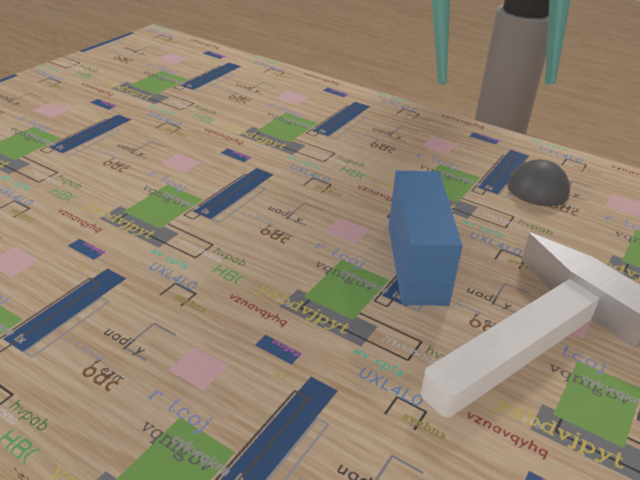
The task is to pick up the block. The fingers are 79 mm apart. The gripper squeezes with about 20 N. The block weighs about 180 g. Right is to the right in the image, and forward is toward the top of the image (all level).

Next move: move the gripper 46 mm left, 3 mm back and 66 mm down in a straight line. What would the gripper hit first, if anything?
Nothing
